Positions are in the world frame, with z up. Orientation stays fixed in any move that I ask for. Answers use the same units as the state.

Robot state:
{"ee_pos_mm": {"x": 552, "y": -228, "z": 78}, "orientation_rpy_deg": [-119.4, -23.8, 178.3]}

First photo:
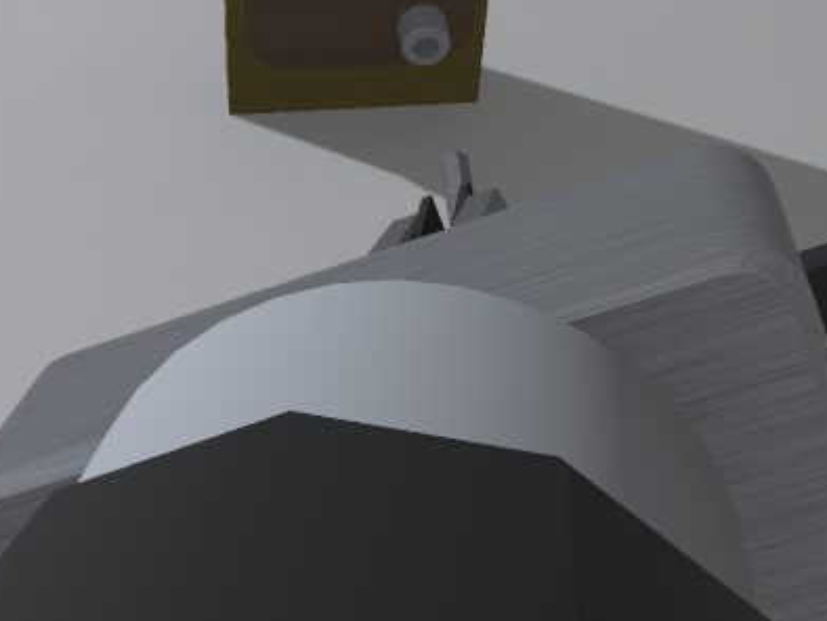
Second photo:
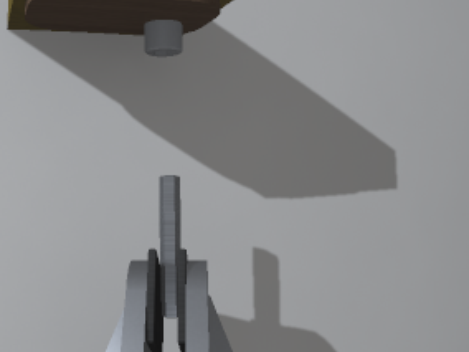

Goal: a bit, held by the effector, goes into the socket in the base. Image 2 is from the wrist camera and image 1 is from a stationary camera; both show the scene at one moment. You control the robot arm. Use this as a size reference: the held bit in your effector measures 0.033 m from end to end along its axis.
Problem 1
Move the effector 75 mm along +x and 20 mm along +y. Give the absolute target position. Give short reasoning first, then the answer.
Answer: Now at {"x": 552, "y": -228, "z": 78}
Move by {"x": 75, "y": 20, "z": 0}
x: 552 + 75 = 627
y: -228 + 20 = -208
z: 78 + 0 = 78
Final answer: {"x": 627, "y": -208, "z": 78}
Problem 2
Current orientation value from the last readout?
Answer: [-119.4, -23.8, 178.3]
